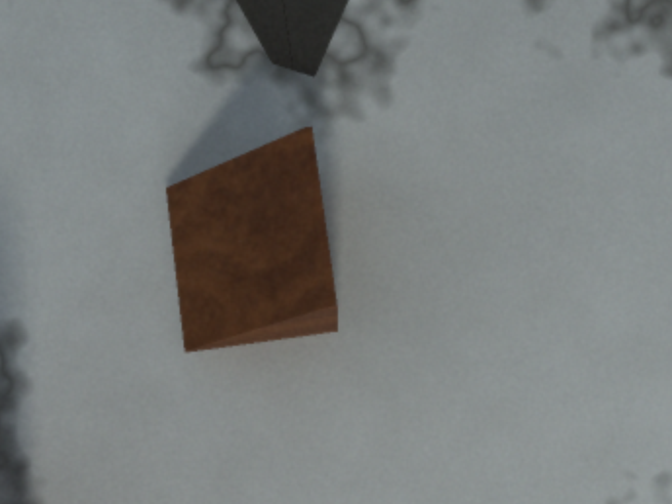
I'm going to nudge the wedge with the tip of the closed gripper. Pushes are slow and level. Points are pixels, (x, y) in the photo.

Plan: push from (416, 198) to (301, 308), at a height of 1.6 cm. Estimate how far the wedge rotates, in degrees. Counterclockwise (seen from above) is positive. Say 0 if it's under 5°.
-33
